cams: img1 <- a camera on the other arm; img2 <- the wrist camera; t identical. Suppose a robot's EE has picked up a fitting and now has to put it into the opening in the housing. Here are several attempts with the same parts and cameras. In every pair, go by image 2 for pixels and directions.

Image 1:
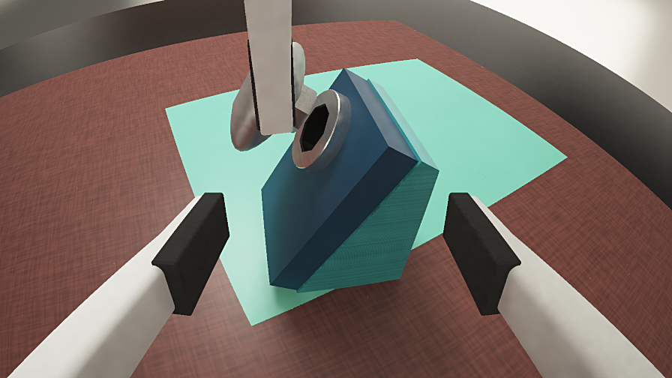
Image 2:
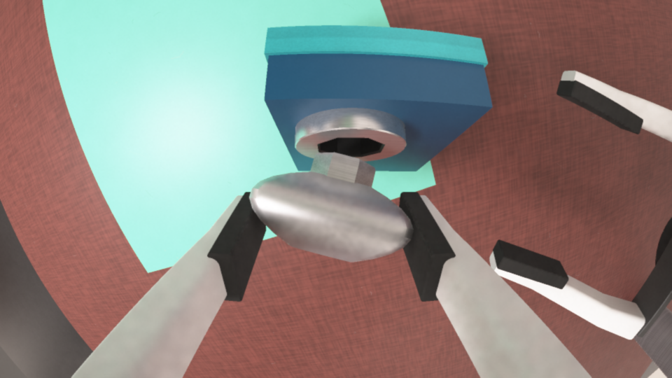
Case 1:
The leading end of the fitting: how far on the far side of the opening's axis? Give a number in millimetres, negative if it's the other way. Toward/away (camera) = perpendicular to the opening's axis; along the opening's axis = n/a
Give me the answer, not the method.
-5
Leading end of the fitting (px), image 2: (345, 163)
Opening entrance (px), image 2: (350, 148)

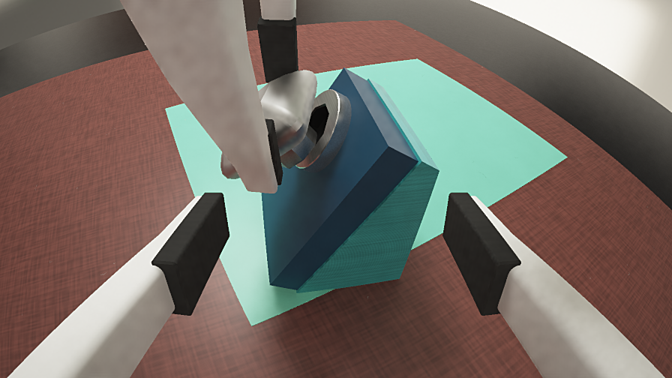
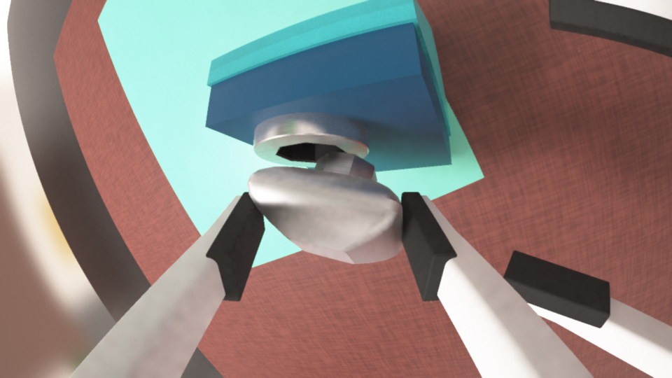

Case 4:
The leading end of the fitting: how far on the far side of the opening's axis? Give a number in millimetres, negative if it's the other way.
3

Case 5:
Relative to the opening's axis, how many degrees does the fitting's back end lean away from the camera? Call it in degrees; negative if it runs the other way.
-12
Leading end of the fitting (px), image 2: (348, 167)
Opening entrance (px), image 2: (311, 153)
